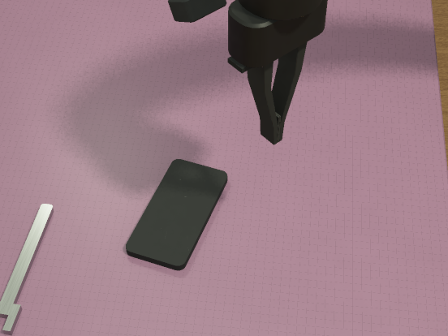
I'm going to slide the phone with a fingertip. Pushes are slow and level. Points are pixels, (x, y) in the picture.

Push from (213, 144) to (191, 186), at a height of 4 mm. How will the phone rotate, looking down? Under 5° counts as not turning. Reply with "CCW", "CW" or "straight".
straight

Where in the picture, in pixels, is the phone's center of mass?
(178, 212)

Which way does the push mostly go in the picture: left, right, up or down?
down
